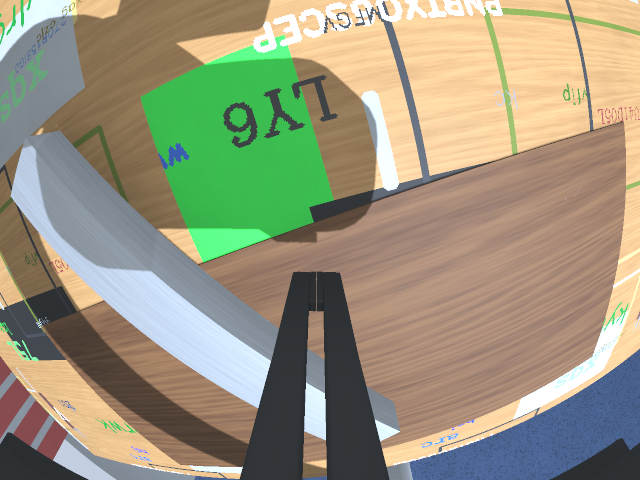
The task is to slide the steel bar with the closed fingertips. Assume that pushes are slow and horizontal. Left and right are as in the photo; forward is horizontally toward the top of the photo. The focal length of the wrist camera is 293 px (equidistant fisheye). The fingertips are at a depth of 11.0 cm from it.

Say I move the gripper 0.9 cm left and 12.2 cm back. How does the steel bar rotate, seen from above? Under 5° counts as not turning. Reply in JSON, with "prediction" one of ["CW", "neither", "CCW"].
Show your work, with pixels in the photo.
The push goes from [316, 275] to [304, 436].
In the photo, it goes mostly down.
The center of mass is at [207, 329]. Projected to the push's height, it's at [202, 340].
The push's line passes right of the center of mass.
Pushing down, right of the center of mass, turns it clockwise.
Answer: {"prediction": "CW"}
